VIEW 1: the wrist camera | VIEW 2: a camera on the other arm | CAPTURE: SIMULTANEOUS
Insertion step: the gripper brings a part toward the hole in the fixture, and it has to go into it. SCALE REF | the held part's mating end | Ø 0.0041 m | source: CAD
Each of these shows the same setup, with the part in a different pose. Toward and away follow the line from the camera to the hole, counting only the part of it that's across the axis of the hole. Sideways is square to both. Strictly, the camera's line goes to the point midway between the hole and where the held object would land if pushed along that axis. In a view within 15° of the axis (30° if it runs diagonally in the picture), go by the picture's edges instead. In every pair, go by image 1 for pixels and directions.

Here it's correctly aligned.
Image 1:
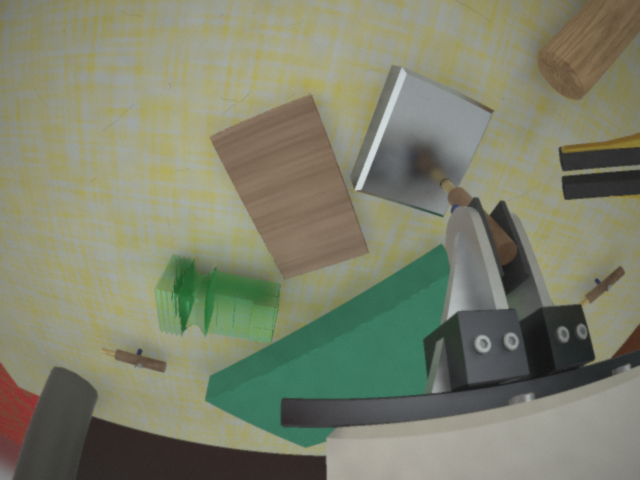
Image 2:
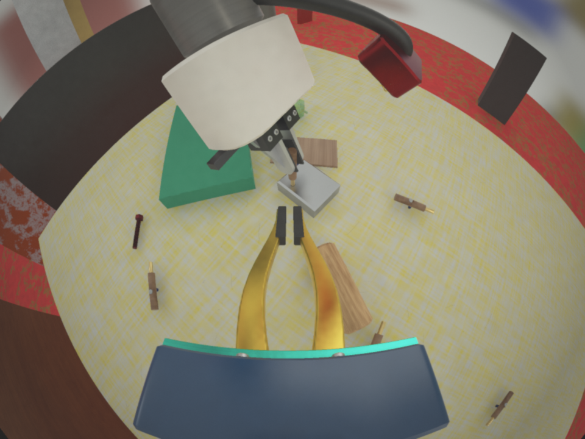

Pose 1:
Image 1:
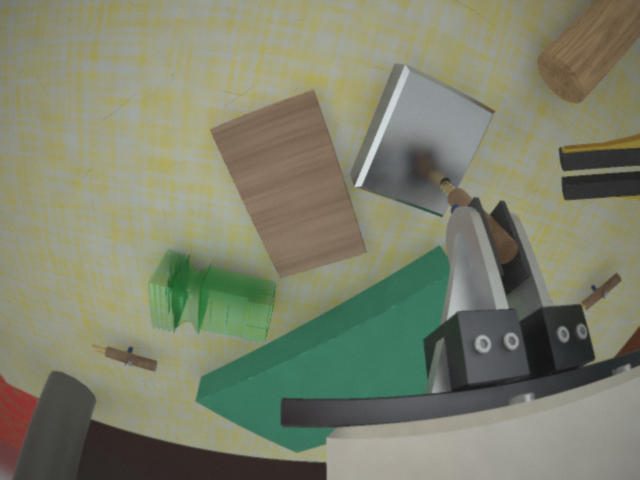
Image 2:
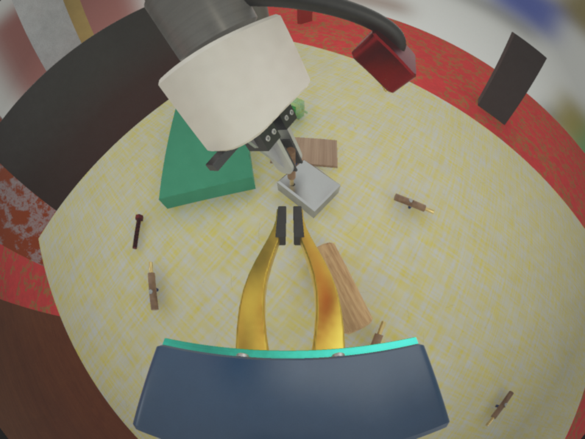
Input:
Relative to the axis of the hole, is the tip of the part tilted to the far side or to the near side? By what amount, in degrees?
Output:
0°
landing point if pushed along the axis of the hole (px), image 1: (444, 185)

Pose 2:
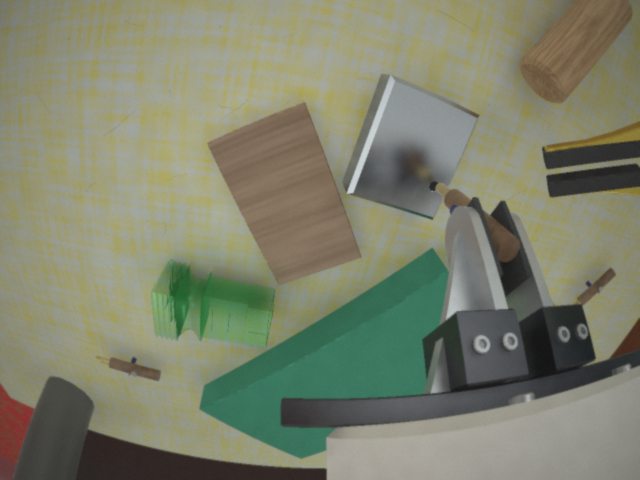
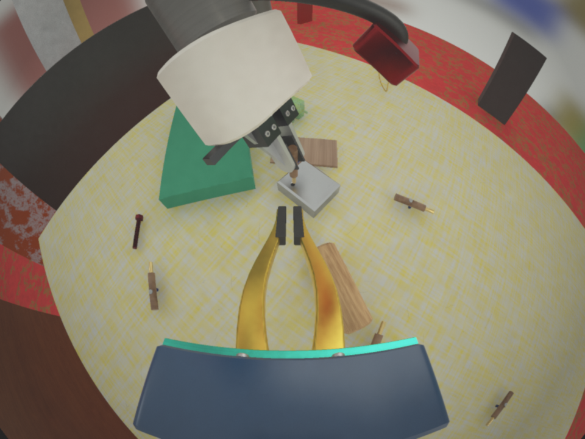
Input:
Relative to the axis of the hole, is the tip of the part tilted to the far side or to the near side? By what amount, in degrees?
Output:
near side, 2°
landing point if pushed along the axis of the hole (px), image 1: (434, 182)

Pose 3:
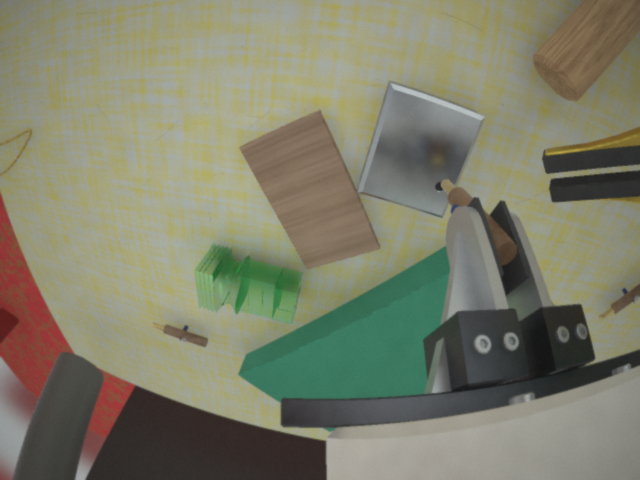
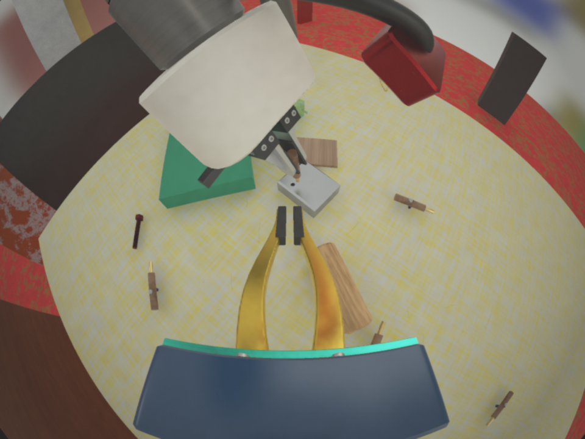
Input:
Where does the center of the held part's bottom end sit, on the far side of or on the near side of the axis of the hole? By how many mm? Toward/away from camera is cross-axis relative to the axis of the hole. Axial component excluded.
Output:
near side, 5 mm
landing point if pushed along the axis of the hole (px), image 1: (441, 174)

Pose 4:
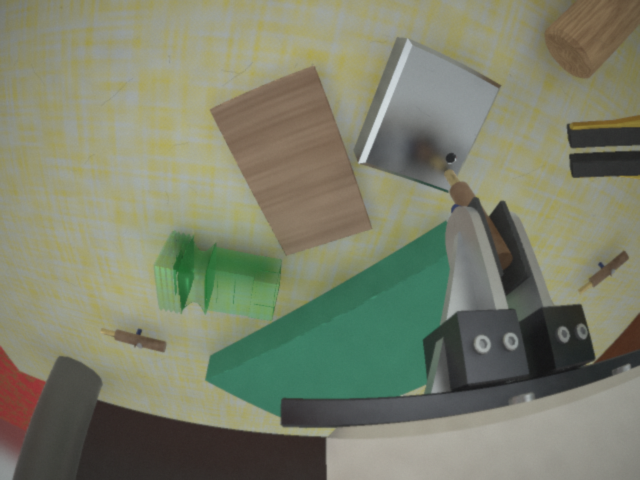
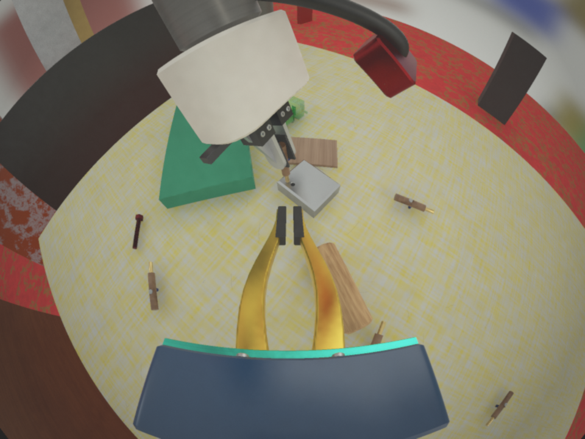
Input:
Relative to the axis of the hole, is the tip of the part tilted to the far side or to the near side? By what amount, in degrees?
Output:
near side, 3°
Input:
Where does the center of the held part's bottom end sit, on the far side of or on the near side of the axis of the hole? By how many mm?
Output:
far side, 3 mm
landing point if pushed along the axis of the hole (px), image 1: (447, 171)
